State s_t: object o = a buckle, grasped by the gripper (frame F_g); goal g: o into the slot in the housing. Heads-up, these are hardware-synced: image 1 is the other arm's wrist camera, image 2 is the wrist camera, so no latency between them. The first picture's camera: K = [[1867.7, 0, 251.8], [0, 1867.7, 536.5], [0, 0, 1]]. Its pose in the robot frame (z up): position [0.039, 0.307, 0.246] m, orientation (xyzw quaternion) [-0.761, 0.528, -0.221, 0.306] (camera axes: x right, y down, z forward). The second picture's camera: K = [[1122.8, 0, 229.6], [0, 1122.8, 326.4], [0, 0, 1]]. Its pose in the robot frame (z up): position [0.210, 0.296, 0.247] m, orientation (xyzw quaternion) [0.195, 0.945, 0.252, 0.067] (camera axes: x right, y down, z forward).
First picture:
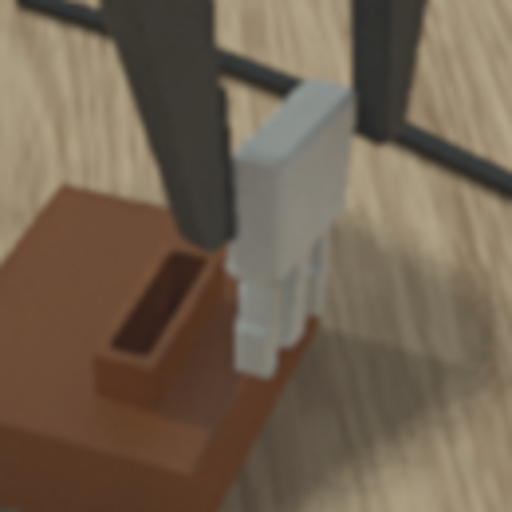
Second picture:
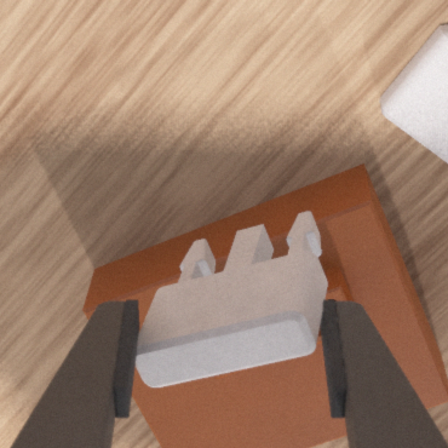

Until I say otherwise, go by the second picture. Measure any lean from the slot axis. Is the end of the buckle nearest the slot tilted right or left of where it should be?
right
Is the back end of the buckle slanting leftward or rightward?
It slants leftward.
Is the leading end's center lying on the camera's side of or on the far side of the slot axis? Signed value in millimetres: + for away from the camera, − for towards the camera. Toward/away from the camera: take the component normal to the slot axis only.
-22
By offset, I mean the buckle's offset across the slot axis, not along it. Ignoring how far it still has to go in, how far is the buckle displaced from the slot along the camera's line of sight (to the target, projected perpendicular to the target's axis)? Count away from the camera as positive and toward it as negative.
-22 mm
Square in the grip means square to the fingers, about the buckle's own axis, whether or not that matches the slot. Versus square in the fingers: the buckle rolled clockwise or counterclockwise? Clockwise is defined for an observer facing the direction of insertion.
counterclockwise
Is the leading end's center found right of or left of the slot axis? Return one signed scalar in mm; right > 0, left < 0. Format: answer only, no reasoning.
-4
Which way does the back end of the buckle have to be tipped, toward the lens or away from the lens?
Toward the lens
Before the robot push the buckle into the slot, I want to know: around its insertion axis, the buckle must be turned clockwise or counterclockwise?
Counterclockwise
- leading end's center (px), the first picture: [280, 338]
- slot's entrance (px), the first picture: [160, 302]
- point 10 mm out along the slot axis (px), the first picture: [158, 250]
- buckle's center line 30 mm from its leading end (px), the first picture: [294, 153]
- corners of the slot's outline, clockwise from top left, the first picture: [171, 248], [211, 258], [148, 359], [105, 348]
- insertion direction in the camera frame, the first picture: [-0.01, 0.70, 0.71]
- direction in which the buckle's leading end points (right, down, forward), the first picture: [-0.06, 0.80, 0.59]
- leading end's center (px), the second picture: [255, 238]
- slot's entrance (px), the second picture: [276, 335]
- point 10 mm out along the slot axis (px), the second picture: [277, 363]
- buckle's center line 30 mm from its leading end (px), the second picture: [226, 333]
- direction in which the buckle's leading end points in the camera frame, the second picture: [0.17, -0.56, 0.81]
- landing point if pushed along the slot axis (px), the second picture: [256, 231]
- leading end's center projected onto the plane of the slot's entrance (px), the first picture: [279, 353]
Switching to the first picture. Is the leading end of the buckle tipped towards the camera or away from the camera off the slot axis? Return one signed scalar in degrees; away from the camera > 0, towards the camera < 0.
-9
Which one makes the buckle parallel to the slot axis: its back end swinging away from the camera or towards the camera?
towards
